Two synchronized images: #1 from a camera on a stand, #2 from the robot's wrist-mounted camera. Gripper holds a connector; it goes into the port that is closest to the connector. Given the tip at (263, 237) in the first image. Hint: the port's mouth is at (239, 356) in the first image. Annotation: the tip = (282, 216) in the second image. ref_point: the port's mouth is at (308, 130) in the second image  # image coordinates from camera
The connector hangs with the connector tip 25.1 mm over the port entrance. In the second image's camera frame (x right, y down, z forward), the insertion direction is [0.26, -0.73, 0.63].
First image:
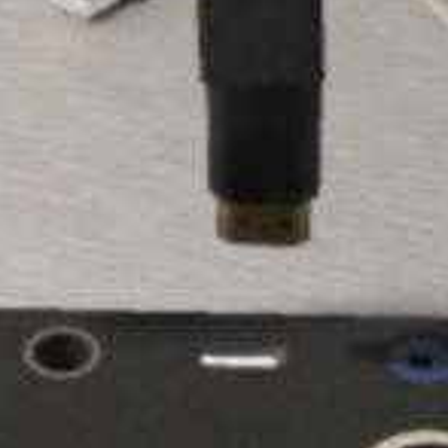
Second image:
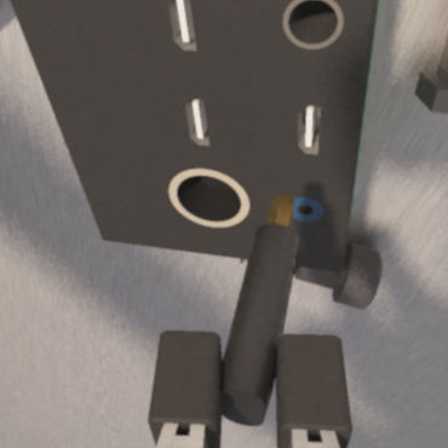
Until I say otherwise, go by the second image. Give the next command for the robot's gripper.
Twist the connector 2° counterclockwise, as seen from its back end. Shift the connector 1.8 mm right and 3.8 mm towards the camera. Then slide it straight in.
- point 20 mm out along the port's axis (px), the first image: (239, 254)
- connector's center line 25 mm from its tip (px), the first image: (264, 99)
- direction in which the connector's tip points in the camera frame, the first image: [0.08, 0.89, 0.45]
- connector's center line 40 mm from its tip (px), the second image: (245, 388)
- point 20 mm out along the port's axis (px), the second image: (296, 189)
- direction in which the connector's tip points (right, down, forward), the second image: [0.26, -0.73, 0.63]
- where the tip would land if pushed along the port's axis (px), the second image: (298, 141)
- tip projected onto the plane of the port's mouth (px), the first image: (262, 367)
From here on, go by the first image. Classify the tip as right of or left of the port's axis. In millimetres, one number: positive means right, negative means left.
+3.6
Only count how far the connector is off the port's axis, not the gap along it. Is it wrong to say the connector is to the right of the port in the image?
No
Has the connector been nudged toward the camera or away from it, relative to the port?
Toward it
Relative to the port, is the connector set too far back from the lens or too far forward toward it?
Too far forward toward the lens, 2.2 mm.
